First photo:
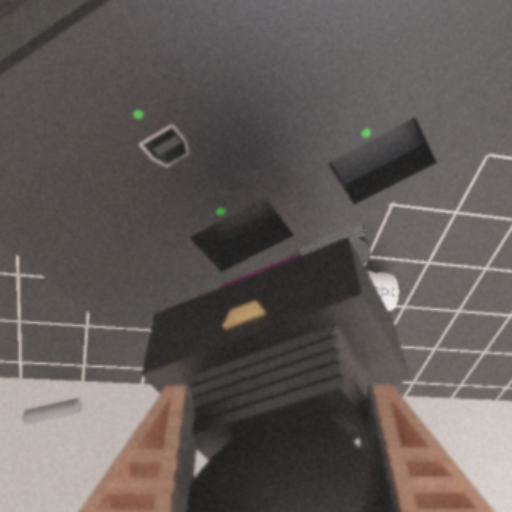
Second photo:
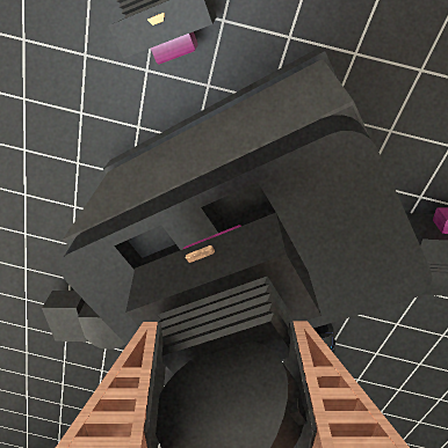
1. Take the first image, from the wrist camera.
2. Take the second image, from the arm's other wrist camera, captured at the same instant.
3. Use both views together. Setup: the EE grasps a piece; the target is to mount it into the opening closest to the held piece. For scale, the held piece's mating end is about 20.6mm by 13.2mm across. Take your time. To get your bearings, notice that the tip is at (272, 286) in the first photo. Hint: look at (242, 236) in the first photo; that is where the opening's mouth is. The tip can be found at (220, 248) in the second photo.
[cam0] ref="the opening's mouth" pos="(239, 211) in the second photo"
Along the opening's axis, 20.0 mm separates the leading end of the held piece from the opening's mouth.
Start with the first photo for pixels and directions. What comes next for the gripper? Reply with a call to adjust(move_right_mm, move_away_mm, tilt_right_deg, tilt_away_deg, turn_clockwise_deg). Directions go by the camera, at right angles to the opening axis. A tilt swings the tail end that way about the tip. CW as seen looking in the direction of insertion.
adjust(-5.6, 0.8, 5, 4, -3)

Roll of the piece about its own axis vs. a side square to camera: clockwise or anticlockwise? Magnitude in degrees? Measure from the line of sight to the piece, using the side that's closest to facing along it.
anticlockwise, 24.8 degrees

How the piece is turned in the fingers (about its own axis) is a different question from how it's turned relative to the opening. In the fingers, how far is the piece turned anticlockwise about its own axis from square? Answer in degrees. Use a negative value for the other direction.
27.0

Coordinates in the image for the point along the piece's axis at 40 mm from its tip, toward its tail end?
(279, 448)

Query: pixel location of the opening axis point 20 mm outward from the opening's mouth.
(249, 292)

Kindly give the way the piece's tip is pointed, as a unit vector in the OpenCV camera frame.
[0.01, -0.53, 0.85]

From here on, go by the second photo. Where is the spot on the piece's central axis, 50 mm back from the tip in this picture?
(227, 409)

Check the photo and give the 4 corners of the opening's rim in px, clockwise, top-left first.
(200, 207), (257, 182), (278, 215), (222, 238)

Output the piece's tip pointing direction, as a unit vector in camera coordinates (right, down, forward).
[0.01, -0.53, 0.85]

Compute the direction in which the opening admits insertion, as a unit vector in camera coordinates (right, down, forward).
[0.11, -0.47, 0.87]

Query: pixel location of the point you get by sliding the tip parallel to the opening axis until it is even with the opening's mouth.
(224, 213)

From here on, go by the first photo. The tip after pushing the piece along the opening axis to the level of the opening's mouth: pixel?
(262, 231)

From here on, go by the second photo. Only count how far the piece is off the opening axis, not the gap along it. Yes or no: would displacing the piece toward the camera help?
Yes

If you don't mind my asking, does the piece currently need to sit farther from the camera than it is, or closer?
closer
